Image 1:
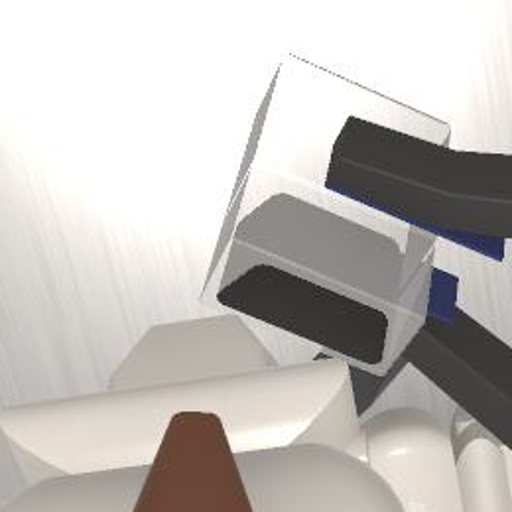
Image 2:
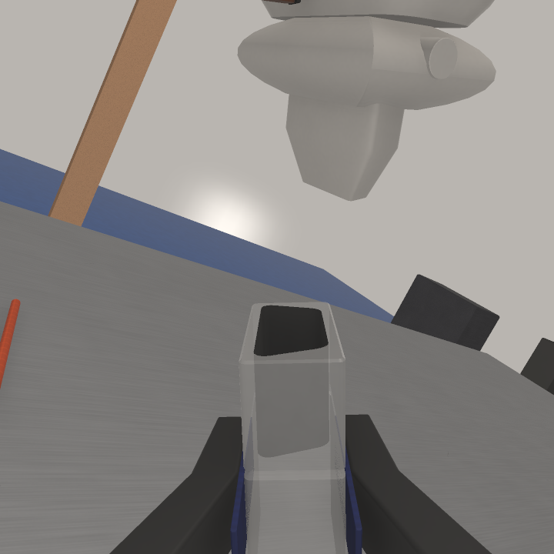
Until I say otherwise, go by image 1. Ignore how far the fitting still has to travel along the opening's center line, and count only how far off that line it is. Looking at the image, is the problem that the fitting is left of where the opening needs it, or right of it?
It's left of it.
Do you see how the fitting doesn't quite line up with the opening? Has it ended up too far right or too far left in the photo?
It's ended up too far left.
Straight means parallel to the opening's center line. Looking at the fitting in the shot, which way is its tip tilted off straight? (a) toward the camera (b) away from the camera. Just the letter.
b
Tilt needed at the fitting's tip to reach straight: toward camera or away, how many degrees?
Toward, 5°
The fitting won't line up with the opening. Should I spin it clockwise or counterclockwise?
Spin it 32° clockwise.
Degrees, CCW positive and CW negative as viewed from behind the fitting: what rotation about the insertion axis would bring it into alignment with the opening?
-32°
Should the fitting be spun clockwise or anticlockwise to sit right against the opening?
clockwise
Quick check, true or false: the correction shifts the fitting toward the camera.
False
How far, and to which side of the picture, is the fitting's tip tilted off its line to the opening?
11° to the left
